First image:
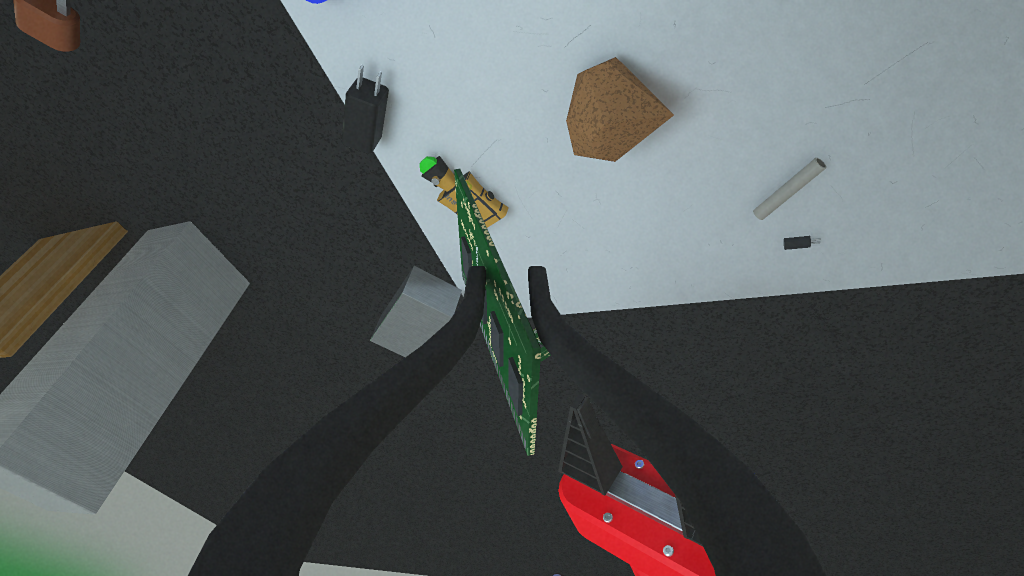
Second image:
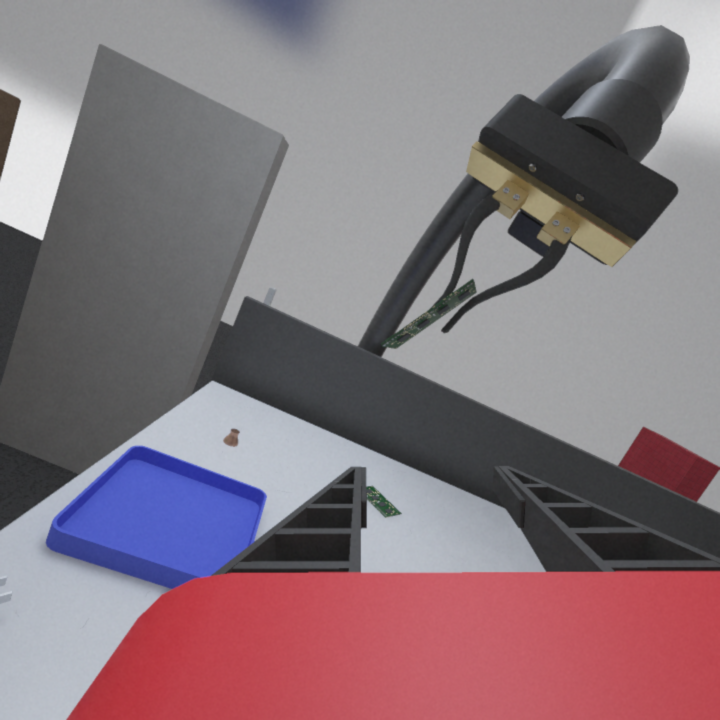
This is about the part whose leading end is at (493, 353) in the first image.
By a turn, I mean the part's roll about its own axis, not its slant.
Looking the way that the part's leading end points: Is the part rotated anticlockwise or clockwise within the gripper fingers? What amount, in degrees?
anticlockwise, 17.0°

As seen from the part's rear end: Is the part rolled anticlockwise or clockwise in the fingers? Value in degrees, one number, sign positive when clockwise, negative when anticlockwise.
-17.0
